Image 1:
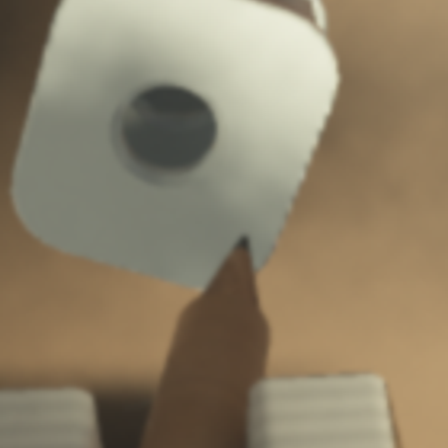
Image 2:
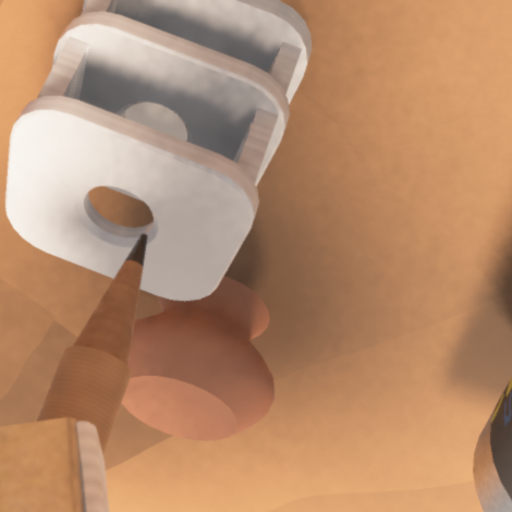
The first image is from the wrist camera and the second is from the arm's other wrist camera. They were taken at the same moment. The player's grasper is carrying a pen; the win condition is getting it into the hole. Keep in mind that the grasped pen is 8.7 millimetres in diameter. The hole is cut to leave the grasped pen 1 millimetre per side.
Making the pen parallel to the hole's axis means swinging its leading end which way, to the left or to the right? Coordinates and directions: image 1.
Left
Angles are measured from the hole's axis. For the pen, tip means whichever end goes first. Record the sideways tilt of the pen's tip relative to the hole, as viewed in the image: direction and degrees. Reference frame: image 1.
Right, 6°
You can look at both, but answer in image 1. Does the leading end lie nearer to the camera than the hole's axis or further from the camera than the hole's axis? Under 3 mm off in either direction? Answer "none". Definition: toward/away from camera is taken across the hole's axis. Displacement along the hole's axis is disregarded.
Further
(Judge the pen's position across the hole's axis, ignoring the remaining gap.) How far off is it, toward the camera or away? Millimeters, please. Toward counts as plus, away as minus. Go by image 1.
-7 mm
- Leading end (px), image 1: [244, 238]
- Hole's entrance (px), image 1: [168, 134]
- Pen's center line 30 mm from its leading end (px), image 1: [207, 405]
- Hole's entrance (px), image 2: [116, 217]
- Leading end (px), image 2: [144, 235]
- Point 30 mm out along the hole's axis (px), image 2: [40, 392]
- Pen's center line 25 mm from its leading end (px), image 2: [80, 410]
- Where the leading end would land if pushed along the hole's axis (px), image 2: [165, 184]
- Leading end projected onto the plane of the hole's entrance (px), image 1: [244, 201]
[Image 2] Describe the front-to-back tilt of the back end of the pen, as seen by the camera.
Leaning away from the camera
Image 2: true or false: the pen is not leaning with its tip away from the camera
true
